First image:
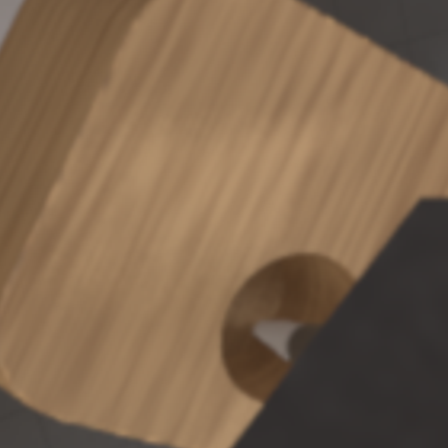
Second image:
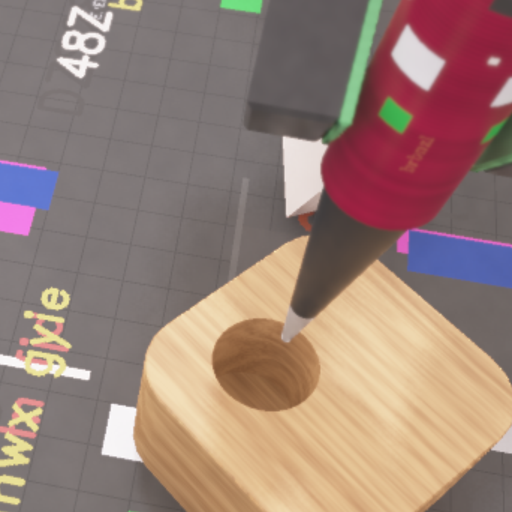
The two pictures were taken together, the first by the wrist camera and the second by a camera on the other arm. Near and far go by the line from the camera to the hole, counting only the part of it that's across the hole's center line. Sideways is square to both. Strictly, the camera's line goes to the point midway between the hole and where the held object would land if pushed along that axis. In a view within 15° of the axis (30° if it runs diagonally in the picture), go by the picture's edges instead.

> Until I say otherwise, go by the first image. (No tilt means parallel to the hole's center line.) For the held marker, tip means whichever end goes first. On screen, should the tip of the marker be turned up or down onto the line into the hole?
up
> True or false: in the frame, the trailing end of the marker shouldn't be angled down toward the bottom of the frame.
False
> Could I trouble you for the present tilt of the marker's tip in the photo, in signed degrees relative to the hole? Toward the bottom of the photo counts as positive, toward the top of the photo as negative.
+3°
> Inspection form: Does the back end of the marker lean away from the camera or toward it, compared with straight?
The back end leans 3° toward the camera.
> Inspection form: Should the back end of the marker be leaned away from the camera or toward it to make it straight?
The back end should be leaned 3° away from the camera.
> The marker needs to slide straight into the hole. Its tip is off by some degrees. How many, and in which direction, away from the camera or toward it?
3 degrees, away from the camera.
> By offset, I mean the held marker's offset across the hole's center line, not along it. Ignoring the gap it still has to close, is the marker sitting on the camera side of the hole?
Yes
